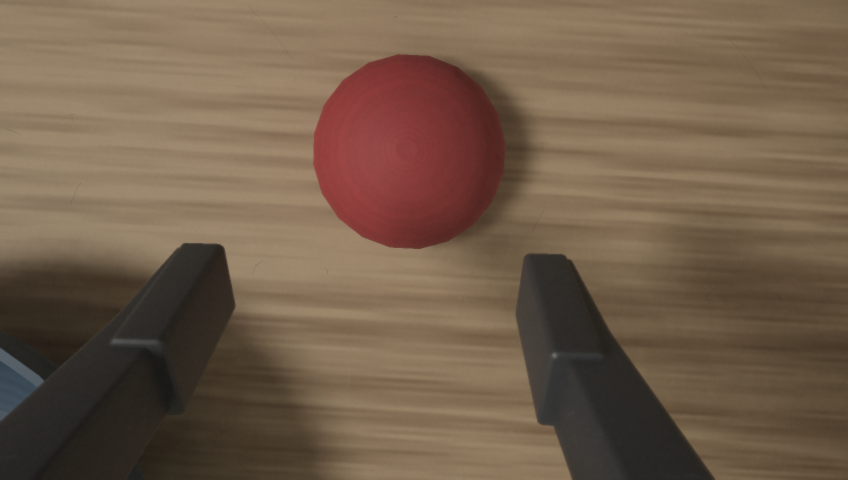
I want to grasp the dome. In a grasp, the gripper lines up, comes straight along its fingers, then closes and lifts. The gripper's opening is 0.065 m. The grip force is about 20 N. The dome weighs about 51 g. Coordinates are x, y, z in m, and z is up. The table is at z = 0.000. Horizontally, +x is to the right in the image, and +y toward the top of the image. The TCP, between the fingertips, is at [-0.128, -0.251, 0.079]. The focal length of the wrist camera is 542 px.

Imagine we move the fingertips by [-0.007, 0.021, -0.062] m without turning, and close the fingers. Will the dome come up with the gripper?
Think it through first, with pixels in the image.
Open fingertips: [272, 181] and [467, 187]
Their height above the table: 0.017 m
Way in: a finger hits the dome at [471, 187].
Answer: No

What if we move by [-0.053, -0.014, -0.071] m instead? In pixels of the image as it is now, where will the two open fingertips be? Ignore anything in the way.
[153, 279] and [335, 285]

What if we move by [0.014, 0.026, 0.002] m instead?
[289, 161] and [589, 170]
